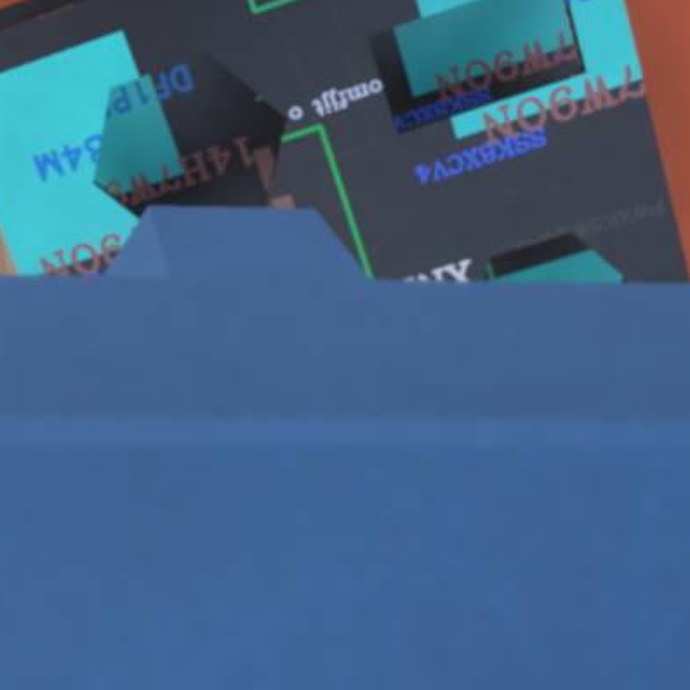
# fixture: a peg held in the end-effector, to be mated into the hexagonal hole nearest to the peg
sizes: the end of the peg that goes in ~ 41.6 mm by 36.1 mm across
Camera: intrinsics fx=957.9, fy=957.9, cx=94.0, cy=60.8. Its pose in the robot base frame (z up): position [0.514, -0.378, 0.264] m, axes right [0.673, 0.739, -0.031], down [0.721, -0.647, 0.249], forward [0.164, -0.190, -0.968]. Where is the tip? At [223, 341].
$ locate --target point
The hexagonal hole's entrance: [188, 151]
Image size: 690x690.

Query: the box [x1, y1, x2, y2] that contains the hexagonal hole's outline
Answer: [95, 57, 284, 240]
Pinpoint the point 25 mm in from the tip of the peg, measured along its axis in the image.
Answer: [266, 458]
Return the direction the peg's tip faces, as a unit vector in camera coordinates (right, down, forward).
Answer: [-0.04, -0.19, 0.98]
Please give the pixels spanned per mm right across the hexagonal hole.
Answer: 4.9
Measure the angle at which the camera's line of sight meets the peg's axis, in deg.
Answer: 29
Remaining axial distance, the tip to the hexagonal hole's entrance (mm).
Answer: 76 mm
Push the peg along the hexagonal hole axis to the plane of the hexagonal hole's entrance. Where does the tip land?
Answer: [186, 143]
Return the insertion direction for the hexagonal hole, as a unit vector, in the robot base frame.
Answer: [0.00, 0.00, -1.00]
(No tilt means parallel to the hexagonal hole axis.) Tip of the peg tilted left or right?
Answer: Left
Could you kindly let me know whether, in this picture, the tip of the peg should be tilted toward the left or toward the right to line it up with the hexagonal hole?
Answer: The tip should be tilted toward the right.
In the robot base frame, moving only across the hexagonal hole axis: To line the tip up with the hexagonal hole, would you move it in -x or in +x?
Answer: +x
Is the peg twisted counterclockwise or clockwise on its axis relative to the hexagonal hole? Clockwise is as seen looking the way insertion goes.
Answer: clockwise
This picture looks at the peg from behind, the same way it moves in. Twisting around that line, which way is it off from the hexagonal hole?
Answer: Clockwise.
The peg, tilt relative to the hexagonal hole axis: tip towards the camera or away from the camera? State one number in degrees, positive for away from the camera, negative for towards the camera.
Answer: 3
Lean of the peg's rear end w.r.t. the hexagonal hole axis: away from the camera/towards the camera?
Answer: towards
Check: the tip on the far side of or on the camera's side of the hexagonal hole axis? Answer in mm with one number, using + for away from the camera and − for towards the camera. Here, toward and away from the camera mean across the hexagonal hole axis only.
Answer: -2
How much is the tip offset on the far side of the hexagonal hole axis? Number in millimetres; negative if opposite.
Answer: -2
